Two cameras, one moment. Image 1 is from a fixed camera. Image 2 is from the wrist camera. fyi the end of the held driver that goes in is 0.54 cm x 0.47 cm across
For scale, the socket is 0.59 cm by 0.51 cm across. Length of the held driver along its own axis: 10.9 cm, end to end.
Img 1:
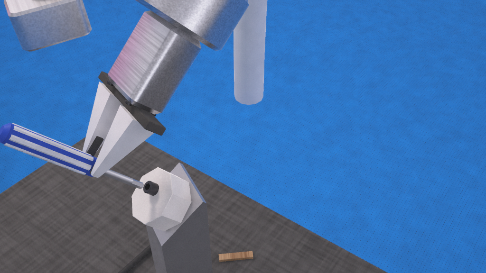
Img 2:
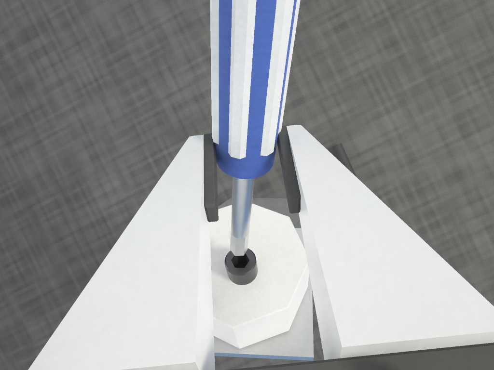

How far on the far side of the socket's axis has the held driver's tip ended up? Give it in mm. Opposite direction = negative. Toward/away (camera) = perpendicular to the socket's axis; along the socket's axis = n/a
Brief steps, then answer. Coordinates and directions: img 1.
Img 1: leading end at (142, 186), socket at (147, 186)
Img 2: leading end at (238, 249), socket at (240, 260)
Let g be the gap along the axis, d the offset away from img 1's camera, and s the offset downward in img 1
s ≈ 1.1 mm
In img 1 it looks 4.0 mm out along the axis: 0.78 g + 0.63 d = 4.0
In img 2 it looks 0.2 mm across the axis (right is positive): 0.98 d - 0.21 s = 0.2
Solving: g = 4.8 mm, d = 0.4 mm
Answer: 0.4

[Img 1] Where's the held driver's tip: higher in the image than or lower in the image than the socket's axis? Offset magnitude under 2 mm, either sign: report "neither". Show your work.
Leading end at (142, 186), socket at (147, 186)
Gap along the axis ≈ 4.7 mm
Pushed straight in, it lands at (146, 187)
Its miss has a component of 1.5 px down in the image
Scale that way ≈ 1.31 px/mm
Offset = 1.5 / 1.31 = 1.1 mm
Answer: neither

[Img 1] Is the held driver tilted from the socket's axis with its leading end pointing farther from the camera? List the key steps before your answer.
If it were straight, the held driver would be seen about 52° from end-on
It's seen about 61° from end-on
Its back end leans 61 - 52 = 9° farther from the camera, so its leading end points closer to the camera
Answer: No

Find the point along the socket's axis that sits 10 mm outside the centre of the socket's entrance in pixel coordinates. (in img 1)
(137, 182)

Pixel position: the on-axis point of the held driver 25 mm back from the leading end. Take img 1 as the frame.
(114, 175)

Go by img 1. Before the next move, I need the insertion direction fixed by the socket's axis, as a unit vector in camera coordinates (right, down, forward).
[0.58, 0.38, 0.72]

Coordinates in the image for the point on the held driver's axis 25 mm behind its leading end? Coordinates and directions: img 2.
(242, 197)

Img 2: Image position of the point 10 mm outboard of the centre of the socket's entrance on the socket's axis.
(237, 244)

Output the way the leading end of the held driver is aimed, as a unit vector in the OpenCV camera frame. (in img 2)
[-0.05, 0.67, 0.74]

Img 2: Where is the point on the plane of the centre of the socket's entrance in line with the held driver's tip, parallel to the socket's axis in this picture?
(240, 256)
